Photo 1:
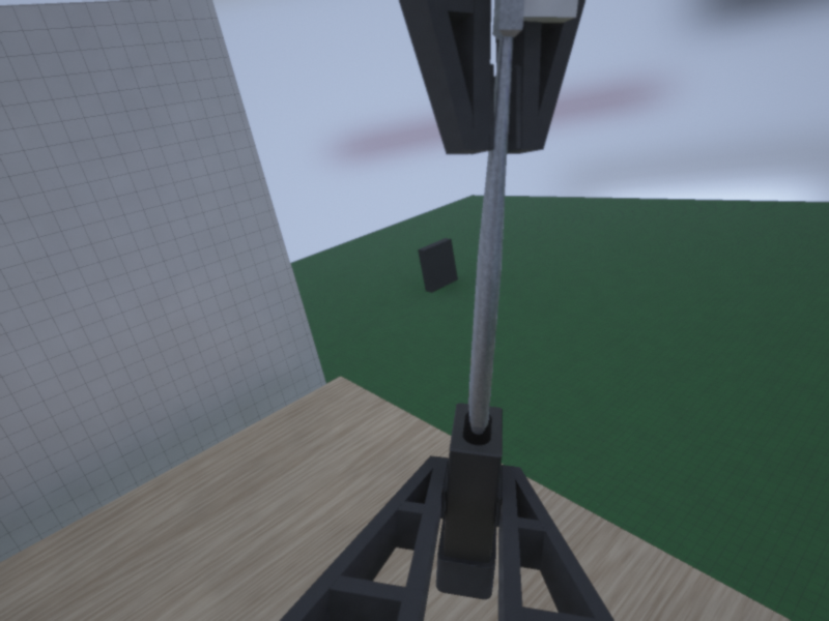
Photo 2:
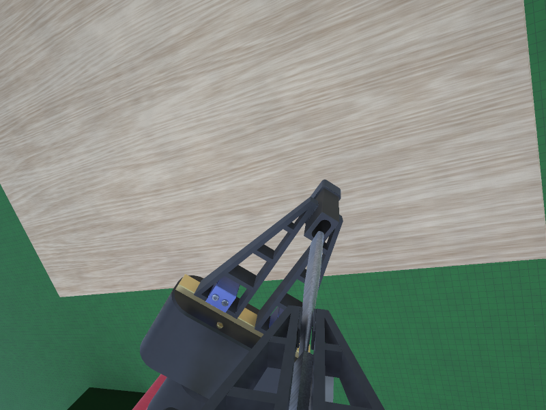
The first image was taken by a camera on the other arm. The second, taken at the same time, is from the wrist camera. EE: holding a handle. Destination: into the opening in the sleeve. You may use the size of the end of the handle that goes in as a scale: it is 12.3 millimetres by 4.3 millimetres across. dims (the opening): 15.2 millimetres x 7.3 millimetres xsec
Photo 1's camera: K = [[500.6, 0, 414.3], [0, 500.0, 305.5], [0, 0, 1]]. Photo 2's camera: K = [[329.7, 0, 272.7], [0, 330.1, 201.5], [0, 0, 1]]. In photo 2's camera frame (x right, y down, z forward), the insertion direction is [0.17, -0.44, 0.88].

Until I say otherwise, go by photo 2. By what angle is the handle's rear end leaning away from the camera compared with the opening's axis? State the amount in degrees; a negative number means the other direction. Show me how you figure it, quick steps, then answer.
If it were straight, the handle would be seen about 32° from end-on
It's seen about 33° from end-on
Its rear end leans 33 - 32 = 1° away from the camera, so its leading end points towards the camera
Answer: 1
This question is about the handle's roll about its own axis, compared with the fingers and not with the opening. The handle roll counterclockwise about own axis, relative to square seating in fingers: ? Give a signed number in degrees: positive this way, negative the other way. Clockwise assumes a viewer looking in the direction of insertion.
-23
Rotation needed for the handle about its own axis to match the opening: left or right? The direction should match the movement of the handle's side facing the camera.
right
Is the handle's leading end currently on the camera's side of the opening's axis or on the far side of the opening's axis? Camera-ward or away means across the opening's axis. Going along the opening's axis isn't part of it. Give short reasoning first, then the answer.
Photo 2: leading end at (317, 235), opening at (321, 229)
Photo 1: leading end at (477, 424), opening at (477, 426)
Let g be the gap along the axis, d the offset away from photo 2's camera, and s the offset to the right in photo 2
s ≈ -1.8 mm
In photo 2 it looks 3.9 mm out along the axis: 0.51 g + 0.86 d + 0.01 s = 3.9
In photo 1 it looks 0.5 mm out along the axis: 0.81 g - 0.51 d + 0.3 s = 0.5
Solving: g = 3.0 mm, d = 2.8 mm
Answer: far side
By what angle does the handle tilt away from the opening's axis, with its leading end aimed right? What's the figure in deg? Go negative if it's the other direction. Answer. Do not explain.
1
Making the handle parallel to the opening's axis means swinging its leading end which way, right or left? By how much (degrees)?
left, 1°
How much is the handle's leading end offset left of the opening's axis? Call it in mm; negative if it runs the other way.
1.8
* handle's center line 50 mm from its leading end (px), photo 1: (491, 232)
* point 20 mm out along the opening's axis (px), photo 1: (483, 359)
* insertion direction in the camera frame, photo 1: [-0.02, 0.92, 0.39]
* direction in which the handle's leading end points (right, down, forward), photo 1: [-0.01, 0.91, 0.41]
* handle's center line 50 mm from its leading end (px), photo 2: (310, 292)
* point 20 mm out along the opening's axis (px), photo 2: (319, 247)
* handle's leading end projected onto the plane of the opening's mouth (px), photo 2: (317, 233)
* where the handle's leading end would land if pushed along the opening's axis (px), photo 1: (476, 434)
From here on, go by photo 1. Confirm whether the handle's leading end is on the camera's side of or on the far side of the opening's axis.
camera's side
